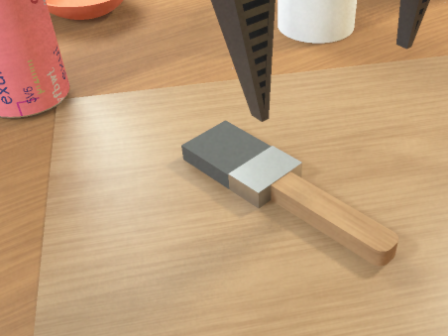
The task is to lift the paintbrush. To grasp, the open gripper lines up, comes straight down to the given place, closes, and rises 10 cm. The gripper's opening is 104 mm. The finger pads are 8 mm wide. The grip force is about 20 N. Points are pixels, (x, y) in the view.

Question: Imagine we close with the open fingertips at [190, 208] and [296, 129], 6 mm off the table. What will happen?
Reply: It's held firmly, and lifts cleanly.
